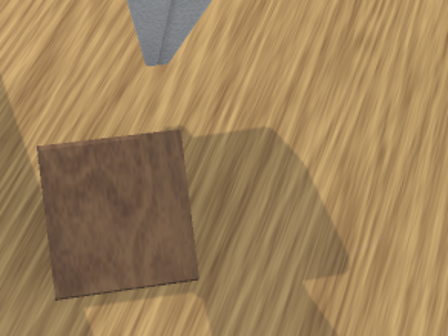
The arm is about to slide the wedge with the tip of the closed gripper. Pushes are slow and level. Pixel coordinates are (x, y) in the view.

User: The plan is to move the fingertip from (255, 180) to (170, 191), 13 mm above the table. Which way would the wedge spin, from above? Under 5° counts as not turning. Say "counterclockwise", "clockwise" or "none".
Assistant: none

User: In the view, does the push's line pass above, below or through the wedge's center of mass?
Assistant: Through it

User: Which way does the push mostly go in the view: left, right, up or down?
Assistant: left
